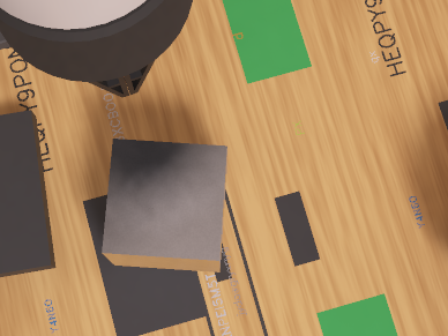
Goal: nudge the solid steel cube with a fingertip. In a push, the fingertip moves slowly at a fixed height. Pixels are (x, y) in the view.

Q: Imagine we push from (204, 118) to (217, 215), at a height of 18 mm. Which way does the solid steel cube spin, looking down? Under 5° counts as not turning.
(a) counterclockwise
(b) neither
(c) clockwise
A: c
